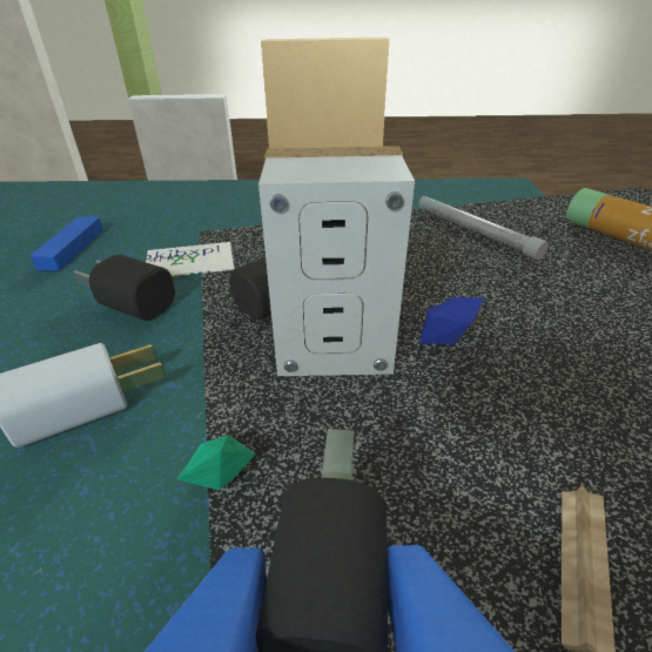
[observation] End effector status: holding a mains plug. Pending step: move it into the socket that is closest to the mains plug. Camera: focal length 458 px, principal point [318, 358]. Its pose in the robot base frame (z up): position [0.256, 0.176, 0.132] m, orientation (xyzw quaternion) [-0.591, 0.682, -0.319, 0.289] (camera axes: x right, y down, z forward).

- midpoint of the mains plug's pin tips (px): [340, 448]
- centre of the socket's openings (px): [333, 325]
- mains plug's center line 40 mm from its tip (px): [324, 619]
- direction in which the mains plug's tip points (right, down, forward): [0.11, -0.62, 0.77]
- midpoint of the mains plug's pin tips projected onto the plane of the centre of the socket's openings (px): [333, 312]
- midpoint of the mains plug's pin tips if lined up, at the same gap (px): [340, 462]
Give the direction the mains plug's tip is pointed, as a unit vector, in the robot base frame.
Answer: [0.97, -0.24, 0.00]
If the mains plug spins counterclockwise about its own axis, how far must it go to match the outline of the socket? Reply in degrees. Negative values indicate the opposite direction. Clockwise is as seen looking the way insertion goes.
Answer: 0
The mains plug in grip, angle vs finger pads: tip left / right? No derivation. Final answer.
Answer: right
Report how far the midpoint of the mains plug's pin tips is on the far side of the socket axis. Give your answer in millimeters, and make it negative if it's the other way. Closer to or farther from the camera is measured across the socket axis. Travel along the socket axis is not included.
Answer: -6
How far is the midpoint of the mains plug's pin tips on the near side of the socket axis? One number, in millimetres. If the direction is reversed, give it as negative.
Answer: 6
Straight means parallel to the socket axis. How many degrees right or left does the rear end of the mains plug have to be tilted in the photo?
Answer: 7° right.
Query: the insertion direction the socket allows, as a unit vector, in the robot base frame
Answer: [0.99, -0.13, 0.00]
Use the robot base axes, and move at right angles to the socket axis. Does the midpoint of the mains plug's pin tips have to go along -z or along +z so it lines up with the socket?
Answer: -z
